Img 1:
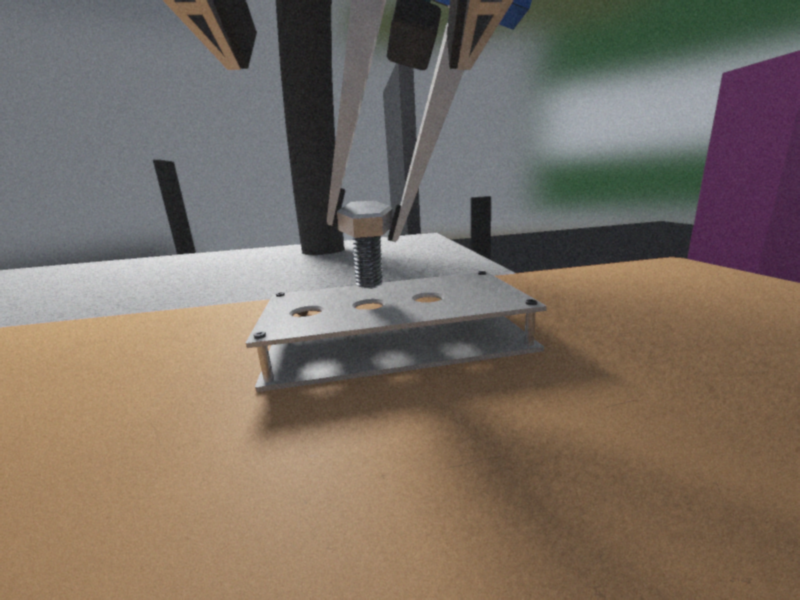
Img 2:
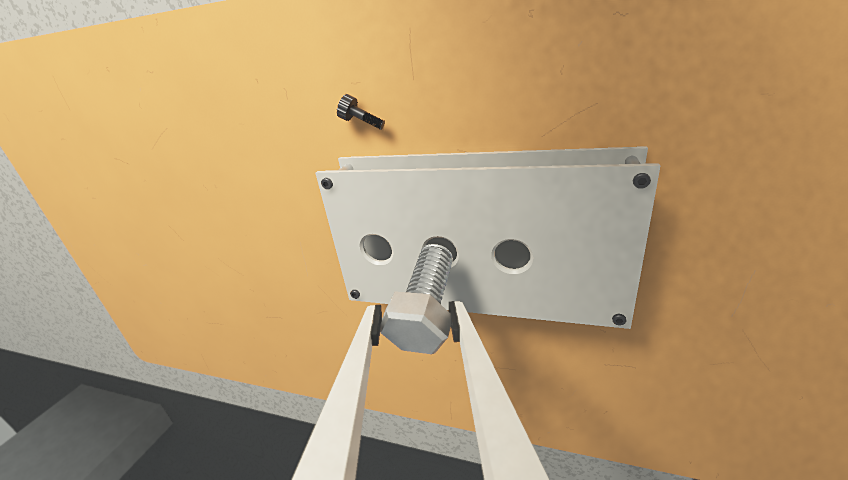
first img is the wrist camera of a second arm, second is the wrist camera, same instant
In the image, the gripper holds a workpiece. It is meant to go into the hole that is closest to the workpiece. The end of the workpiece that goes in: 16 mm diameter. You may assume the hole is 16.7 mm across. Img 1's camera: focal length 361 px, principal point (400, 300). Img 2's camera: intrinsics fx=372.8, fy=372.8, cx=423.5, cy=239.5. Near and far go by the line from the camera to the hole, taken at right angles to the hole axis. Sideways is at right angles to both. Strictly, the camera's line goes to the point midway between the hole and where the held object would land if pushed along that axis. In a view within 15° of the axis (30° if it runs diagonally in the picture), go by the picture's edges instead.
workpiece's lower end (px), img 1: (369, 282)
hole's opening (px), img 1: (368, 303)
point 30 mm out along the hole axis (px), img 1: (363, 252)
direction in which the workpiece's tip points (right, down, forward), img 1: [0.01, 0.86, 0.52]
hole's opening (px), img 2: (440, 253)
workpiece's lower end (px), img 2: (436, 255)
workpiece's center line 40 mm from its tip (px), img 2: (413, 327)
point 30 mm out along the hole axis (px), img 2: (421, 288)
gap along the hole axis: 10.9 mm
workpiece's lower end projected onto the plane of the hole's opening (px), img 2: (442, 244)
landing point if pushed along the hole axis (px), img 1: (371, 300)
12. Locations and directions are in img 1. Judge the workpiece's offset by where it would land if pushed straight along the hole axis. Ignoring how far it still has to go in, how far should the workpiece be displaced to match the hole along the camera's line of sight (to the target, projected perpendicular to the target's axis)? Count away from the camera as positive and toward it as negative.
-5.4 mm
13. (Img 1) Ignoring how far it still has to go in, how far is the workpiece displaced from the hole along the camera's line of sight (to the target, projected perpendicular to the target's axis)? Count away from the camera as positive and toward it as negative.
+5.4 mm
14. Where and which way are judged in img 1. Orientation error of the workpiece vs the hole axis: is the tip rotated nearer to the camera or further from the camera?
further
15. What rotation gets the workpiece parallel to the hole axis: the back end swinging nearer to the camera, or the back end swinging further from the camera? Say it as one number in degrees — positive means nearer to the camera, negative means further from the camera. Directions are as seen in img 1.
-13
